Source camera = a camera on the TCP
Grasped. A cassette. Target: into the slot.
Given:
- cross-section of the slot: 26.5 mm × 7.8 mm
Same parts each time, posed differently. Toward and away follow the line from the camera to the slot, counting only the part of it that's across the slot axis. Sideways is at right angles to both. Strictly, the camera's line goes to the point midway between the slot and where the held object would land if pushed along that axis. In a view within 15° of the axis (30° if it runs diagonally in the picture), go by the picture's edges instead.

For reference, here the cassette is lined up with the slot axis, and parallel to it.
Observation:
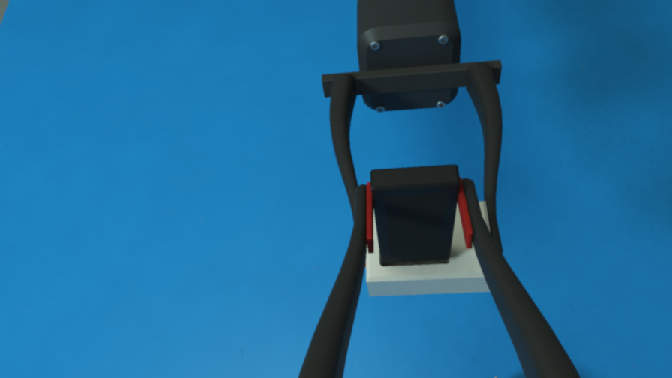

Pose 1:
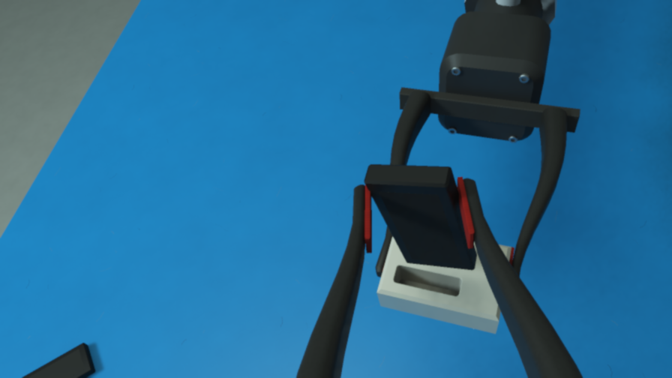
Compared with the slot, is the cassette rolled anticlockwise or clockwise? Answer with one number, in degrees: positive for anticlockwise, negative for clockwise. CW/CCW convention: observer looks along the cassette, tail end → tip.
2
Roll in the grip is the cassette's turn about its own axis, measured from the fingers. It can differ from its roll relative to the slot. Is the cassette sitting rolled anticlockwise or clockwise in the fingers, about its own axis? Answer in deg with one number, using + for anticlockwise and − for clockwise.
-16
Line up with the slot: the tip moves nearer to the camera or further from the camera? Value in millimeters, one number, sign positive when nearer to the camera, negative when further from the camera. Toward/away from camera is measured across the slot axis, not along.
1
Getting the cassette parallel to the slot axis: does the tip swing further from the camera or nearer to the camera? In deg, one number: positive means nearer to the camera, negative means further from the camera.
-3
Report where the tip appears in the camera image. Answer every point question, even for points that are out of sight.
x=441, y=258

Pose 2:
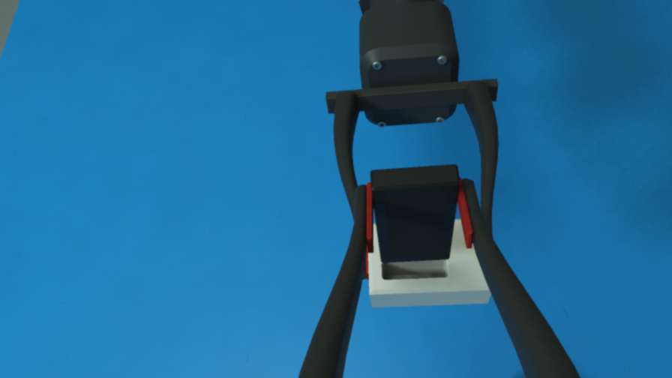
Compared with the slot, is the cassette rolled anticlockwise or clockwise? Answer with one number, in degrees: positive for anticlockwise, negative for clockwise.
0
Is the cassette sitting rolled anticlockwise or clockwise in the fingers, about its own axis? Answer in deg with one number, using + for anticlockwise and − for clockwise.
0
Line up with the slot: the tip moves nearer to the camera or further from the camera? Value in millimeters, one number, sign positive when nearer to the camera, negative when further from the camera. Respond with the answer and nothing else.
0
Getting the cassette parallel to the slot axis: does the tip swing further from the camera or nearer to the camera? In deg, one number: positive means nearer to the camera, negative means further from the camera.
0
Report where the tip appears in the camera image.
x=414, y=253

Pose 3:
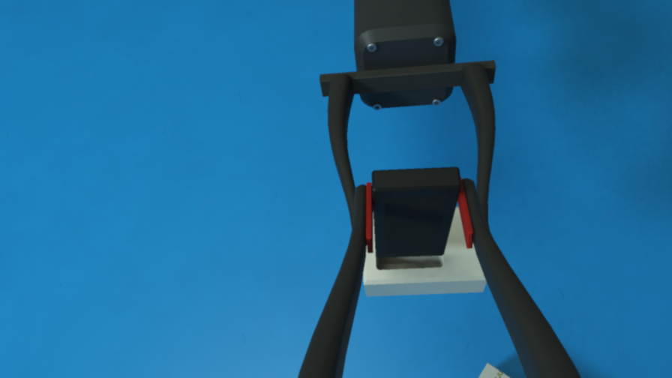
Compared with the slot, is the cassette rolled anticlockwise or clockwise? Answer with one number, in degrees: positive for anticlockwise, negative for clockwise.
0
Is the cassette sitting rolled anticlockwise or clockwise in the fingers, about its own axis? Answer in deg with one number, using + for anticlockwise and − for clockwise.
0
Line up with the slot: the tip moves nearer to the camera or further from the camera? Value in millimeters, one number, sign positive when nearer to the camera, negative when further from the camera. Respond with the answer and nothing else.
0
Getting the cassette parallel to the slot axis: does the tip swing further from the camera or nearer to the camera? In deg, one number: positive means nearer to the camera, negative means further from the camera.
0
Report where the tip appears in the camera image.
x=409, y=248

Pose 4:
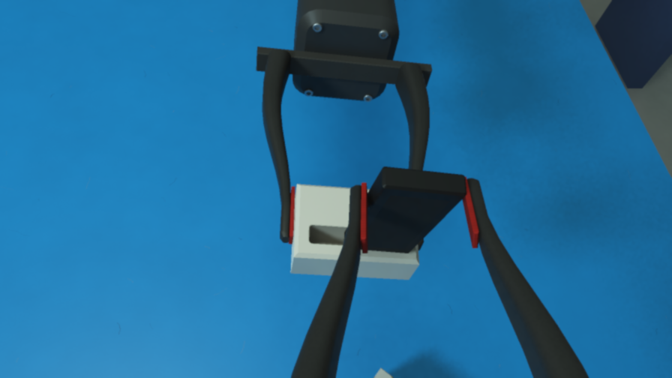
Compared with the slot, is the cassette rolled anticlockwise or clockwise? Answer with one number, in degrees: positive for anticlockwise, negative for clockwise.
0
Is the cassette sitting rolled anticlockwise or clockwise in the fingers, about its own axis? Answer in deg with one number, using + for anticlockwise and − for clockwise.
-2
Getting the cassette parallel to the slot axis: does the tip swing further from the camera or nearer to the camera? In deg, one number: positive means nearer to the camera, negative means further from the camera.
4
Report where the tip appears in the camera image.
x=376, y=242

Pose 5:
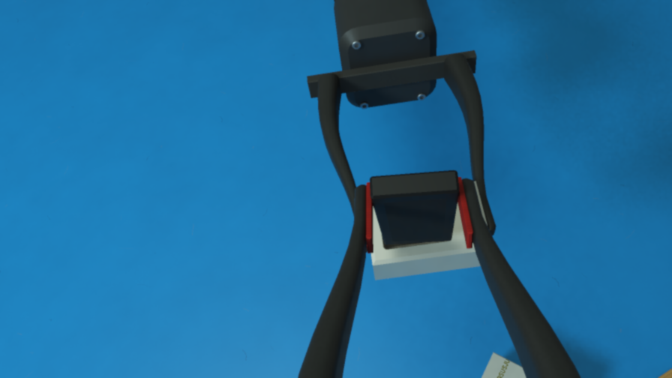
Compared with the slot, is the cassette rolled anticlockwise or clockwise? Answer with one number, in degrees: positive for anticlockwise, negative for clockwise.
-5
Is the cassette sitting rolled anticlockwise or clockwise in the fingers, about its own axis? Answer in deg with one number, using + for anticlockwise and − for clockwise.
0
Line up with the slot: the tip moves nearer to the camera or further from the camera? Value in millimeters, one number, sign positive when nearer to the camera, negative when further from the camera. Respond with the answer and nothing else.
-4
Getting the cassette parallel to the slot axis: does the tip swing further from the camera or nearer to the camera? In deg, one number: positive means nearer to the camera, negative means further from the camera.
10
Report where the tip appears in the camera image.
x=417, y=234

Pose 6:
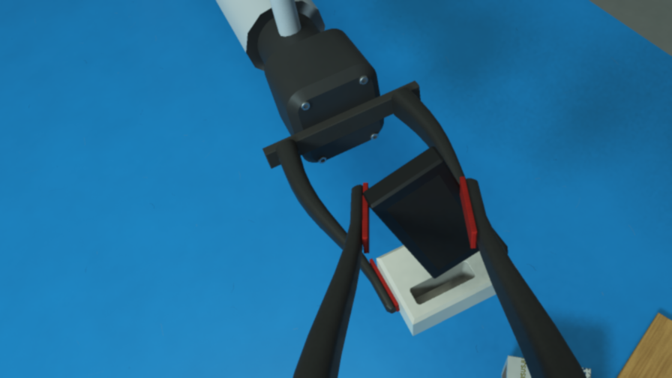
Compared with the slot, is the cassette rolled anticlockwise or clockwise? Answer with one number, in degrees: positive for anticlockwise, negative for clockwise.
-2
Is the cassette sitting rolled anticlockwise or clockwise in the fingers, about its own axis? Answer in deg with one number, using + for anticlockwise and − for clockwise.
23
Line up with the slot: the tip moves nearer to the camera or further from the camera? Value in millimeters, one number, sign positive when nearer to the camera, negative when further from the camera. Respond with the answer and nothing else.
3
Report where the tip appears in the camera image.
x=459, y=254
